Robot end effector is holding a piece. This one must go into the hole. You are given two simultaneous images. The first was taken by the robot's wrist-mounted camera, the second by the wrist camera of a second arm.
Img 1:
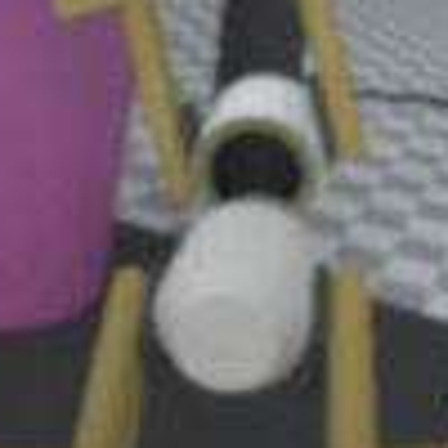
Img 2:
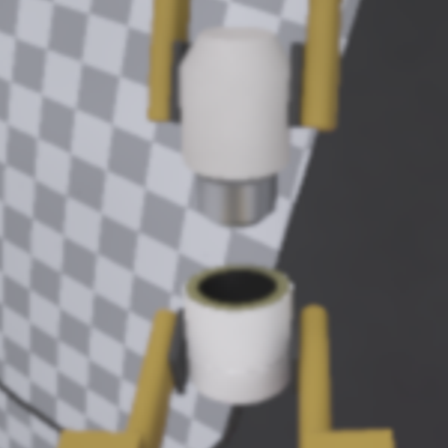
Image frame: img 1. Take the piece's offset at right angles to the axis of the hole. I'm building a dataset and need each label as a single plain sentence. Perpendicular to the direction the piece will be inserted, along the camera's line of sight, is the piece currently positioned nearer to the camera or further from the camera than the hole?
It is positioned further from the camera.

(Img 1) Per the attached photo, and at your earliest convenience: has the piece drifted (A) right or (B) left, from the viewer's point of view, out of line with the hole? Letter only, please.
A

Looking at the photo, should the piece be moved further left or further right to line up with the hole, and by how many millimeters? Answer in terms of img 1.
Further left, 3.5 mm

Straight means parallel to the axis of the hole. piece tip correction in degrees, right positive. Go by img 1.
-3

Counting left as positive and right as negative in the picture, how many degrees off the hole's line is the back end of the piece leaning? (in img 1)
3°

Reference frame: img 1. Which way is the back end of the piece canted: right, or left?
It's canted left.

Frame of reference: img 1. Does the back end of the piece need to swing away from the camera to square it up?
Yes

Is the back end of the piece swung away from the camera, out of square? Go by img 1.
No

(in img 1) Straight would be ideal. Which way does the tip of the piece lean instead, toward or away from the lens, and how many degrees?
Away from the lens, 4°
